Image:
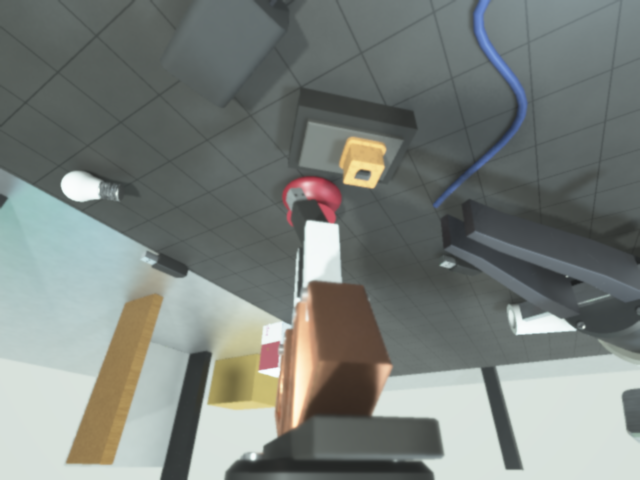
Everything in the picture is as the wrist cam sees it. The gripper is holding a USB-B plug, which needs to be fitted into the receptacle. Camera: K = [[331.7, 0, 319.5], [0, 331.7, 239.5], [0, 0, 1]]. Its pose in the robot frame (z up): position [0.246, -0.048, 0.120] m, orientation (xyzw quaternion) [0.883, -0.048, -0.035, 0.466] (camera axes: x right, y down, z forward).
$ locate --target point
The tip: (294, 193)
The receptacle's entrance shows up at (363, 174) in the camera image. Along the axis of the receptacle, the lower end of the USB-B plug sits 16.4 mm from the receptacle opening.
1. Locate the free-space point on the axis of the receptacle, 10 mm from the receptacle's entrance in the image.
(364, 189)
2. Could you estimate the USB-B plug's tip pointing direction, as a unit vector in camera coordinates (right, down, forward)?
[-0.36, -0.69, 0.62]
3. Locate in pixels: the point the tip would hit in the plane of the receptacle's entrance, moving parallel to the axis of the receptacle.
(296, 169)
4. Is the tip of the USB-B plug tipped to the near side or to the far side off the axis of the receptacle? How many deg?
Far side, 7°
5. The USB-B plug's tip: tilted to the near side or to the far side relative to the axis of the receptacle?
Far side
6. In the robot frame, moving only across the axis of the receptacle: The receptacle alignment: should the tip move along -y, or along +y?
-y
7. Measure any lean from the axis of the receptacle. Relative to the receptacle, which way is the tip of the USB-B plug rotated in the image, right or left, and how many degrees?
Left, 22 degrees
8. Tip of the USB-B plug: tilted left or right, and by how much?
Left by 22°
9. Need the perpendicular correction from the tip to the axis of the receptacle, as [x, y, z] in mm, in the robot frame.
[33.9, -7.1, 0.0]
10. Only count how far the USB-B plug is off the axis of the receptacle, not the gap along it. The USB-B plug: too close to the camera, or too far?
Too close
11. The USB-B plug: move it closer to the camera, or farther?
Farther
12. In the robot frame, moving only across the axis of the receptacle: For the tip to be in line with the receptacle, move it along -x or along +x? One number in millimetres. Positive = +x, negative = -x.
34
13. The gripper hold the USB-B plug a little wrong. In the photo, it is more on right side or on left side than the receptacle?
Left side
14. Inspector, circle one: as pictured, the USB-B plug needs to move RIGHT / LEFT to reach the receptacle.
Right
